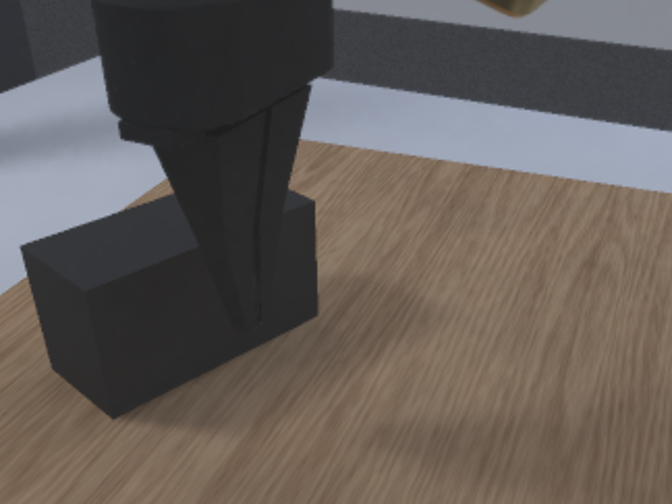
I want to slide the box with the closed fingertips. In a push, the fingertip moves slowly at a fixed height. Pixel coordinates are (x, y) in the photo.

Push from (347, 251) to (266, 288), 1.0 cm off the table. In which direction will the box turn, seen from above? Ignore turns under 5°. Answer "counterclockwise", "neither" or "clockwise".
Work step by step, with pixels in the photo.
In the photo, it goes mostly left.
The center of mass is at (184, 284). Projected to the push's height, it's at (189, 323).
The push's line passes through the center of mass.
Pushing left, through the center of mass, slides it with almost no turn.
Answer: neither
